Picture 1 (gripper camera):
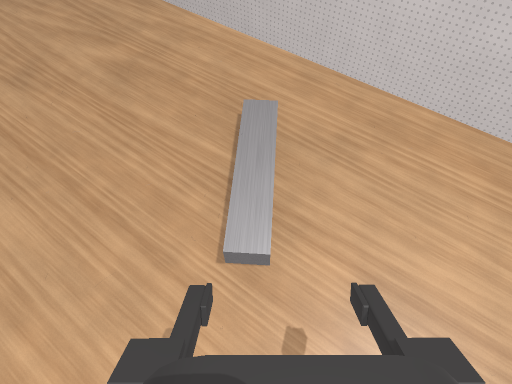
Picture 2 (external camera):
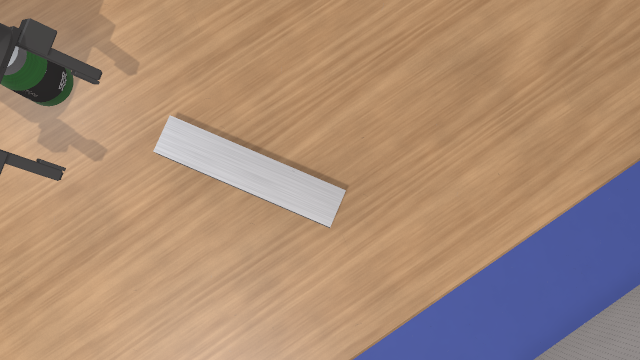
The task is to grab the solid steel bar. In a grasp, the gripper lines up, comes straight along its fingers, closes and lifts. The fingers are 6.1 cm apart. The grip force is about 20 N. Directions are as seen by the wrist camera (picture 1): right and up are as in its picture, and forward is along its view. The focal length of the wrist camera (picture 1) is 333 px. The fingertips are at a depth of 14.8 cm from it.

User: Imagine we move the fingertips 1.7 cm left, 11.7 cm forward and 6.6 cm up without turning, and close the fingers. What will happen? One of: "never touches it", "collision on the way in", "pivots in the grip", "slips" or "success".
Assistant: success

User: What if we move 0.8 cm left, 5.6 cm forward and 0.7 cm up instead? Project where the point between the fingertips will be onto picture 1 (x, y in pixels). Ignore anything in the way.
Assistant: (261, 253)

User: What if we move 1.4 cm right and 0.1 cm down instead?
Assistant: (313, 293)

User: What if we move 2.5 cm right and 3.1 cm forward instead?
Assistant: (323, 274)

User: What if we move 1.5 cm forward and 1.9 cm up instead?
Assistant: (279, 243)
